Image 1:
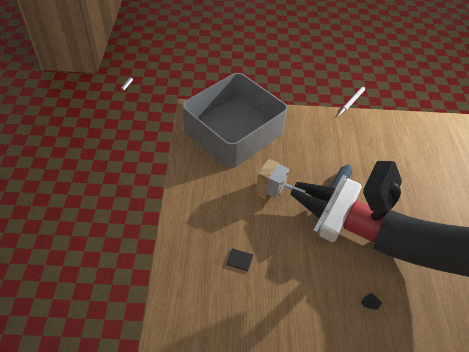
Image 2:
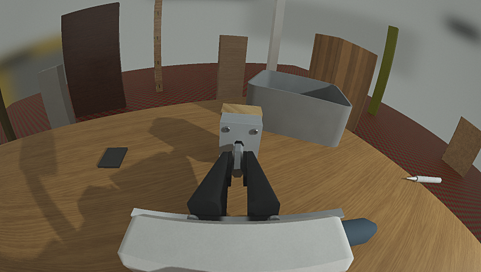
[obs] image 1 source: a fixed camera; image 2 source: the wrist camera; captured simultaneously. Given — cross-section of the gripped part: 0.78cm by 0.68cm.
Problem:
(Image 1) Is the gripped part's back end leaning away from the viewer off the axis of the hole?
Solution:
No
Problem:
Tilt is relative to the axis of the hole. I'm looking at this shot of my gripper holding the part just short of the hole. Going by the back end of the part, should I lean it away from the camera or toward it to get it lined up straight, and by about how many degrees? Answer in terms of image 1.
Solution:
Away from the camera, 4.8°
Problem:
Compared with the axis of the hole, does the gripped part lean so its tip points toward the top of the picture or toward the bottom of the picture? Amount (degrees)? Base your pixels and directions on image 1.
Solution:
3.6 degrees down
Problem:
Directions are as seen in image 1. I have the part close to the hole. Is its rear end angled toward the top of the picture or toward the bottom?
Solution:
Top
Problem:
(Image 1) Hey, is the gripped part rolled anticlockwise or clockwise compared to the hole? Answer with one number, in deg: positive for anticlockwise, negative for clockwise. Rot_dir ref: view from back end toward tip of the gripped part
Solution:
7.1
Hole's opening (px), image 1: (282,184)
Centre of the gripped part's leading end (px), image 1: (284,185)
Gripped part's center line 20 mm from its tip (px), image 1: (297,190)
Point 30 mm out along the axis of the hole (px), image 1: (300,192)
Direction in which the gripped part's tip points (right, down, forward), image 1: [-0.86, -0.35, 0.37]
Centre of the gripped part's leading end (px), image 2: (238,147)
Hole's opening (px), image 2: (238,145)
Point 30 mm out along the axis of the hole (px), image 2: (237,170)
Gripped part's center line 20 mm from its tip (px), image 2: (237,161)
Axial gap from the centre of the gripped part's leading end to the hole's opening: 4 mm
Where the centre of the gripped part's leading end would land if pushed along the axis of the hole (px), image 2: (238,144)
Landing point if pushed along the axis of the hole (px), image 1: (282,184)
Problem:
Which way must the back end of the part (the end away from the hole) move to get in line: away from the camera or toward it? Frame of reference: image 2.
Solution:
Away from the camera
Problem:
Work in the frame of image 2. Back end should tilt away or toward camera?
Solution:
away
